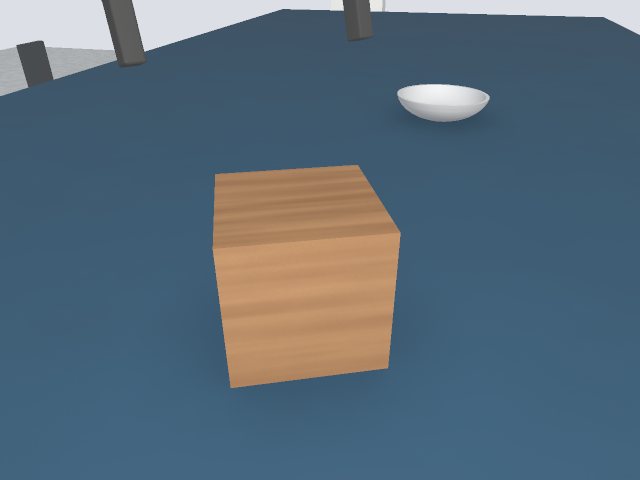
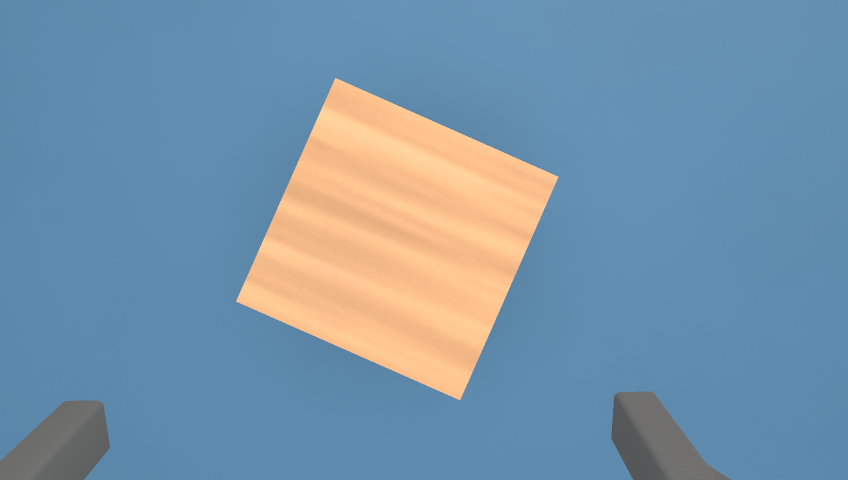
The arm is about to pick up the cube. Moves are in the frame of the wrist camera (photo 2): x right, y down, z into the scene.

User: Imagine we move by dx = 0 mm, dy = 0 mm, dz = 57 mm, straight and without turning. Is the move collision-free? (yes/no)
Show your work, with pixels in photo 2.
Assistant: Path of the gripper's tip: (360, 420) to (381, 358)
Height above the table: 103 mm to 45 mm
Nothing is in the way.
Answer: yes
